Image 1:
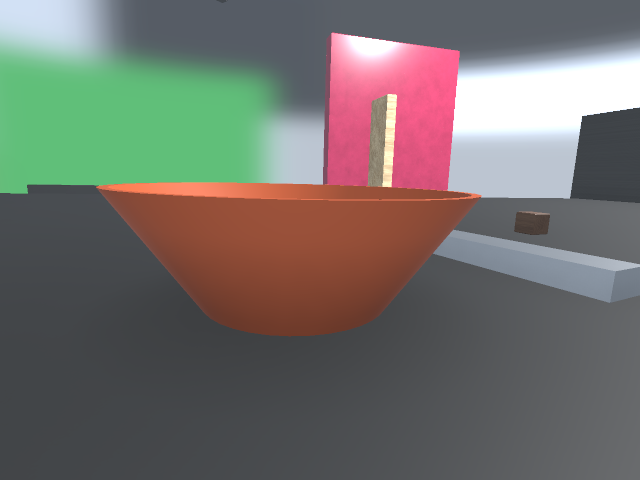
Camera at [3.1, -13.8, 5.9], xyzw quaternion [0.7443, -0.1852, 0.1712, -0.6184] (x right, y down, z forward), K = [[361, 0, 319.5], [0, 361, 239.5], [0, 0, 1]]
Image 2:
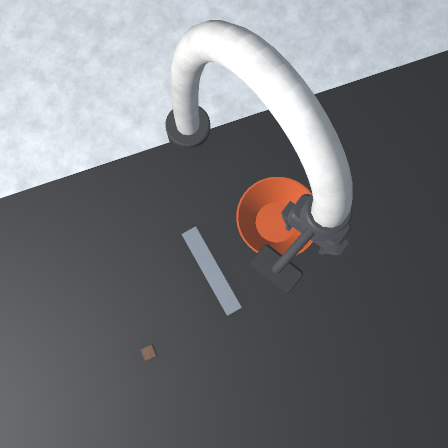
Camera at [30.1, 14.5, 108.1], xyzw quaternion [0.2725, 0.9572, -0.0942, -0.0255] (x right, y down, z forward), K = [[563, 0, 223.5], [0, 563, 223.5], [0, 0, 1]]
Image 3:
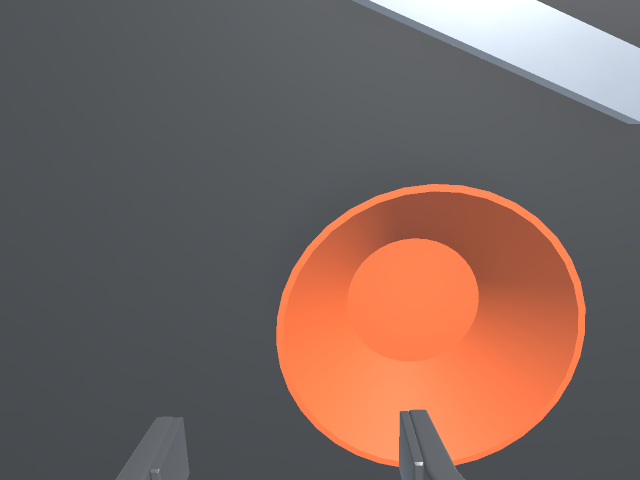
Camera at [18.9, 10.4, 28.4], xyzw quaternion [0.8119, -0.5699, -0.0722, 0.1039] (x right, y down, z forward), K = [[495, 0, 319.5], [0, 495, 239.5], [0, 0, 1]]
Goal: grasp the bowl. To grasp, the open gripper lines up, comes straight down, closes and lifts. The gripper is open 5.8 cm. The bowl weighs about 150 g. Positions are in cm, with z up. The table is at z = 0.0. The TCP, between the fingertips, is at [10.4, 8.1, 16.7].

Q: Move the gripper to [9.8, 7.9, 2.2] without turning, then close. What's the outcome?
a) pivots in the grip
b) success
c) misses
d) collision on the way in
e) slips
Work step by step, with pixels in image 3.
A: Open fingertips: [254, 286] and [358, 283]
Their height above the table: 2.2 cm
Way in: clear.
The fingers overlap it by 3.0 cm from their tips.
Width at the pads: 2.7 cm
Once gripped, the pads press on it about 30° from head-on.
Weight: about 150 g
Center of mass: [418, 314], 6.6 cm horizontally from the middle of where it's gripped
That's more twist than the pads can resist.
Answer: a
